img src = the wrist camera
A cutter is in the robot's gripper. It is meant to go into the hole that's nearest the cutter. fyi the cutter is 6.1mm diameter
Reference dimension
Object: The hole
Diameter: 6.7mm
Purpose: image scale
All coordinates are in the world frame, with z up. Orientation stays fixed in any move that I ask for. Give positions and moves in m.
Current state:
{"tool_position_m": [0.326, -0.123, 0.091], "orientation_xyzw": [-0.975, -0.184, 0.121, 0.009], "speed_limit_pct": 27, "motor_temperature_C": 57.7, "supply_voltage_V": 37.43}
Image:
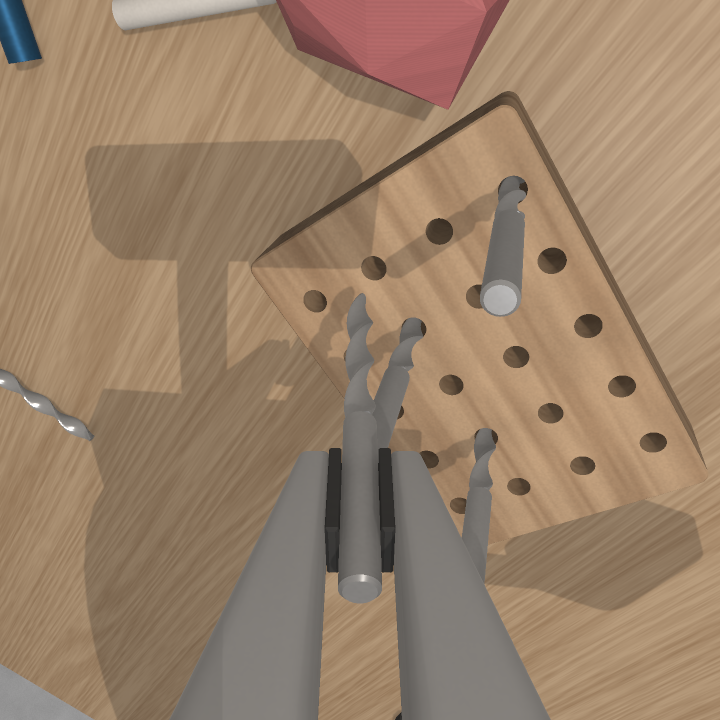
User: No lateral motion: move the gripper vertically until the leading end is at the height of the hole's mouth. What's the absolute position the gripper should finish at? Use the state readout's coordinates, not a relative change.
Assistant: [0.326, -0.123, 0.077]
